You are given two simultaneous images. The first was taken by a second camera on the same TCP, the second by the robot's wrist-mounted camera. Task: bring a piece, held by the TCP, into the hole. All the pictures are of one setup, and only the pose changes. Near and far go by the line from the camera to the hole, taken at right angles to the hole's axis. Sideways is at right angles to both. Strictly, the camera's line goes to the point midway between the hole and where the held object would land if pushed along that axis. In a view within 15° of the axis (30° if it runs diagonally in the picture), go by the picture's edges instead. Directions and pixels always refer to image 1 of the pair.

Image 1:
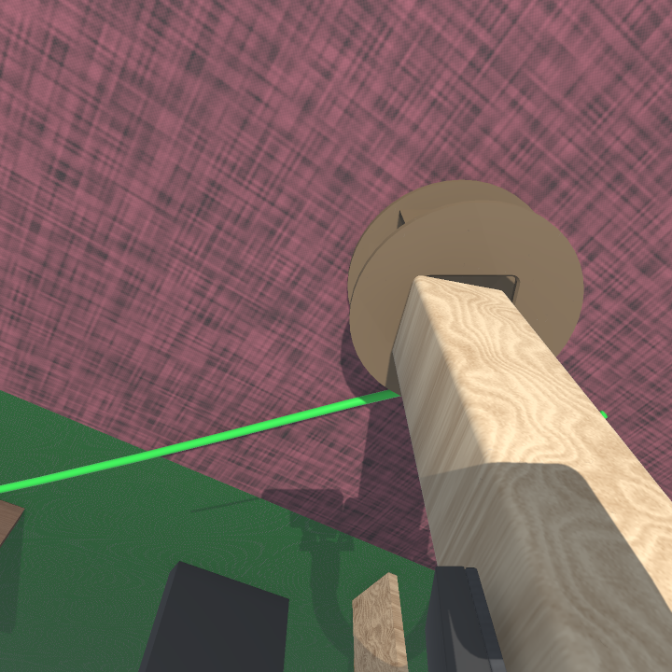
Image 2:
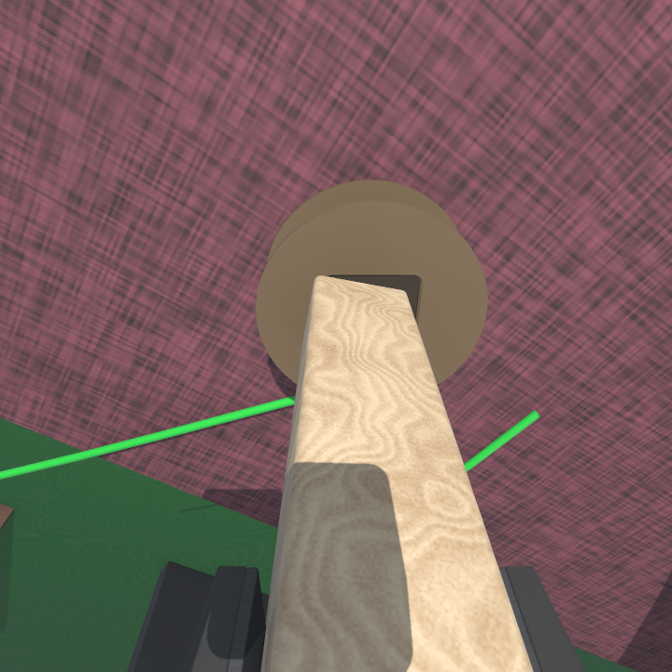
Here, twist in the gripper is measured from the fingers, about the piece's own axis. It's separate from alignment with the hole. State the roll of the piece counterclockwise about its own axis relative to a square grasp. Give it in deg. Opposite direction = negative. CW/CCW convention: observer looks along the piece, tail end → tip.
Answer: -11
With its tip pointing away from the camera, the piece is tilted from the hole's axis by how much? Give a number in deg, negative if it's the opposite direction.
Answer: +3
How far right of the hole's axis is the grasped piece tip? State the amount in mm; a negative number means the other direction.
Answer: -7.6
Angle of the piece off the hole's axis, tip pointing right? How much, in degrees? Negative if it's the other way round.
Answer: -1
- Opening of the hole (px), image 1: (463, 319)

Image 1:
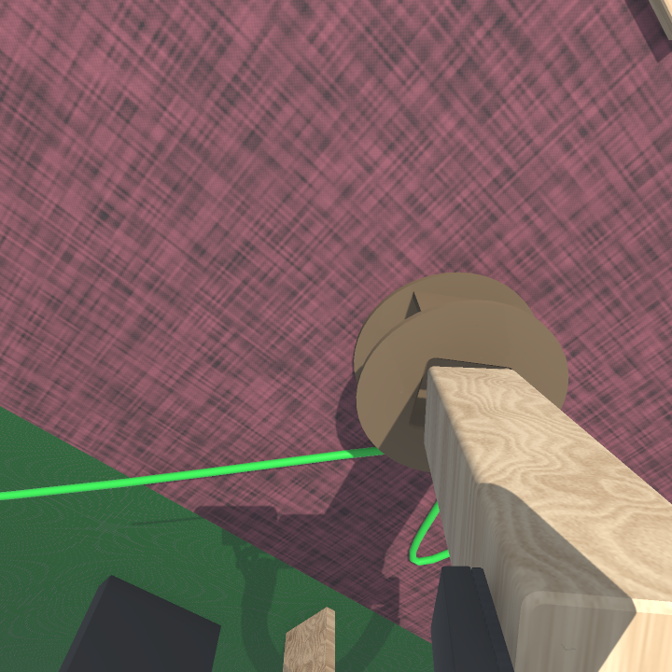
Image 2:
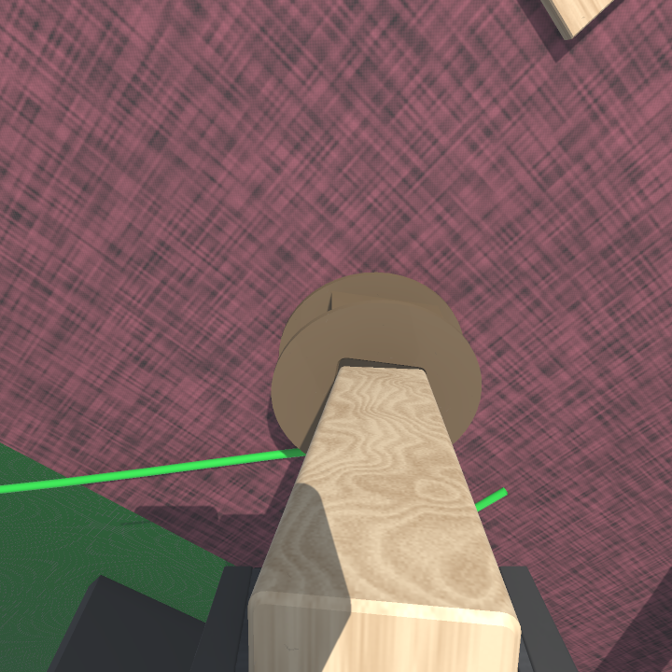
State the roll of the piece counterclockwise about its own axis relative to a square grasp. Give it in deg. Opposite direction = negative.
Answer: -1
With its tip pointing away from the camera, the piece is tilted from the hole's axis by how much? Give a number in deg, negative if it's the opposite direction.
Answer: +20
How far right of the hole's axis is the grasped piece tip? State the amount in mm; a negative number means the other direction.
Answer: +2.2
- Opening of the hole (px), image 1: (459, 399)

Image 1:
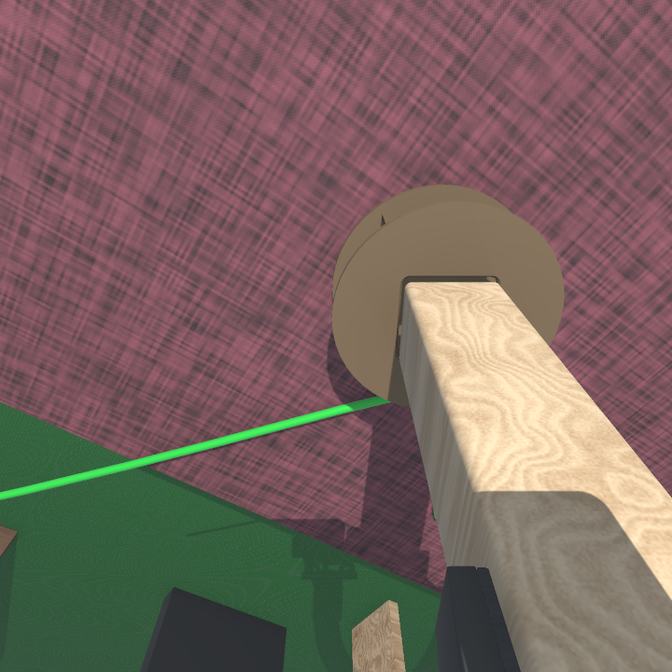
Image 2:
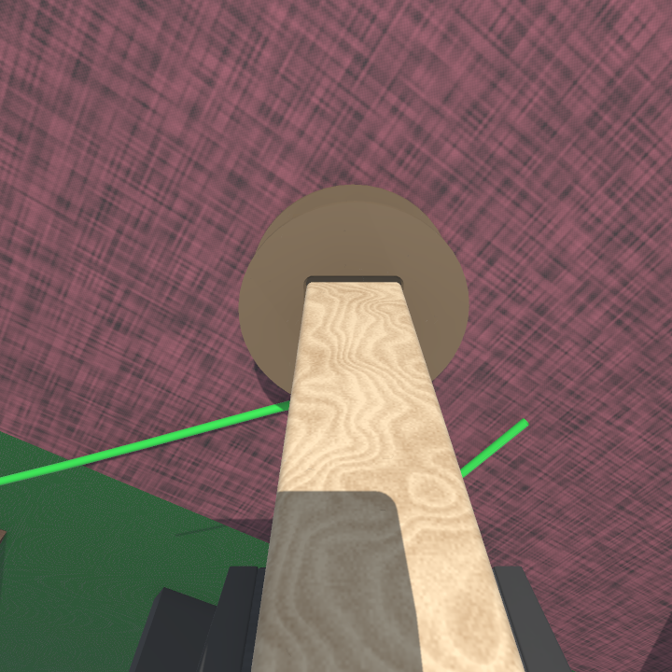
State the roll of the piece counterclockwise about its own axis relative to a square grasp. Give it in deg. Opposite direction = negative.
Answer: 0
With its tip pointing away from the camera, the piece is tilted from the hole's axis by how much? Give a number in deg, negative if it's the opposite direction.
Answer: 0
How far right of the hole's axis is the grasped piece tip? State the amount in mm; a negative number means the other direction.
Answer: 0.0
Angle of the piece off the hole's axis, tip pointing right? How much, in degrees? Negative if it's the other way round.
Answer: 0
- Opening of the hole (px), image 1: (445, 320)
